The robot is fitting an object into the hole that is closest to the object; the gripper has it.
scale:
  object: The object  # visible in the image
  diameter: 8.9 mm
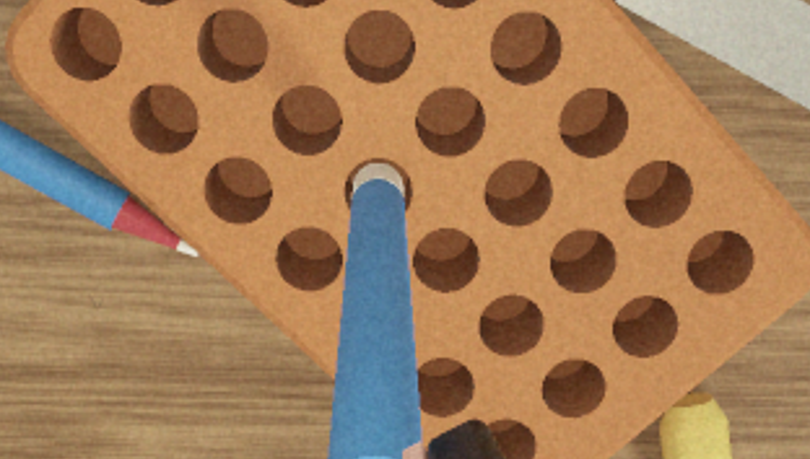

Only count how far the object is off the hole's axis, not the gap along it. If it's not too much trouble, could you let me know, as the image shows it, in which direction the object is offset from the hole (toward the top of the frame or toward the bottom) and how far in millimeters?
Toward the top of the frame, 4 mm
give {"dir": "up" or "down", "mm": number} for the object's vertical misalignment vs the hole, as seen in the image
{"dir": "up", "mm": 4}
